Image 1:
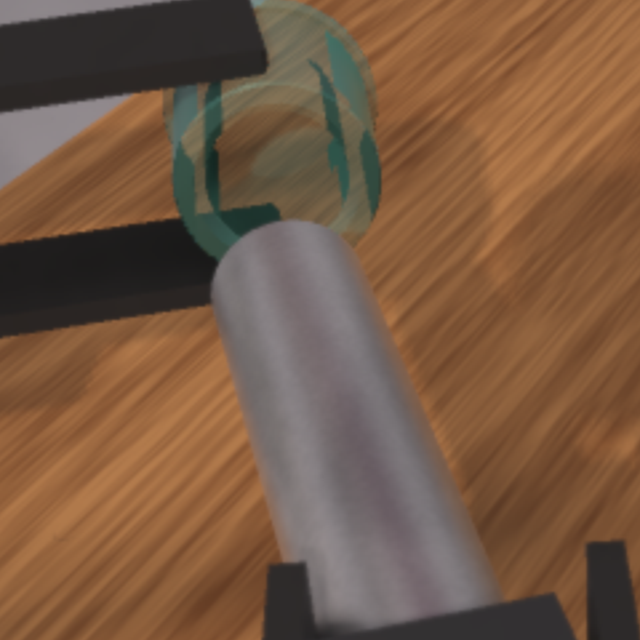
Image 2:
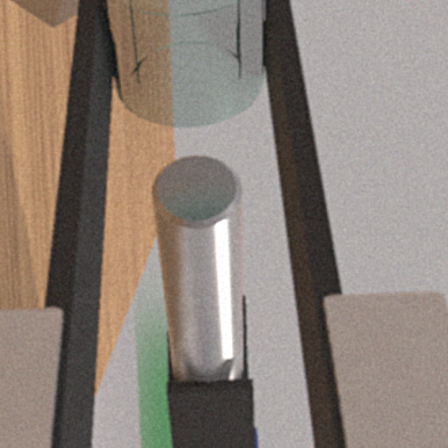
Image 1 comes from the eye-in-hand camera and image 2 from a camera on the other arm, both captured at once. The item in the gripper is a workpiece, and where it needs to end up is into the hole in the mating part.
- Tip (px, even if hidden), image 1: (287, 289)
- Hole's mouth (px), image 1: (277, 185)
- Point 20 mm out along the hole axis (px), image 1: (284, 255)
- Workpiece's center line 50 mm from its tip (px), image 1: (371, 526)
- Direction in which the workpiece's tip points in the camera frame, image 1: [-0.22, -0.64, 0.74]
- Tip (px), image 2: (196, 187)
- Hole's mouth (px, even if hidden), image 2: (189, 78)
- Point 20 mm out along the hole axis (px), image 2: (194, 156)
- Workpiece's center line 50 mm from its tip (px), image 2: (204, 312)
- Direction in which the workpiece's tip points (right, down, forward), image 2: [-0.05, -0.73, -0.69]
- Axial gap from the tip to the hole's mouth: 28.6 mm
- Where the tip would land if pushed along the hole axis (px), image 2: (189, 78)
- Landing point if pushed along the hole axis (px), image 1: (277, 185)

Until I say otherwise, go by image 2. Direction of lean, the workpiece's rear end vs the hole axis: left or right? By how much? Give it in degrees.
0°

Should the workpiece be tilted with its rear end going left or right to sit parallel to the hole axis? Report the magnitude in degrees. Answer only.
0°

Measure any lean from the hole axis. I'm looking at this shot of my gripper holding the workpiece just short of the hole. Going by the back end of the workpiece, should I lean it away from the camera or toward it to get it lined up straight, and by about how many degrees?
Toward the camera, 7°

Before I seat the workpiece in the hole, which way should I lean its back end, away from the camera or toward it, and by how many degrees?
Toward the camera, by 7 degrees.

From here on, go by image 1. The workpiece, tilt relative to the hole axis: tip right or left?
Left

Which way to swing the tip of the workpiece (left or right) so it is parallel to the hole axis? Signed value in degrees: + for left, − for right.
-7
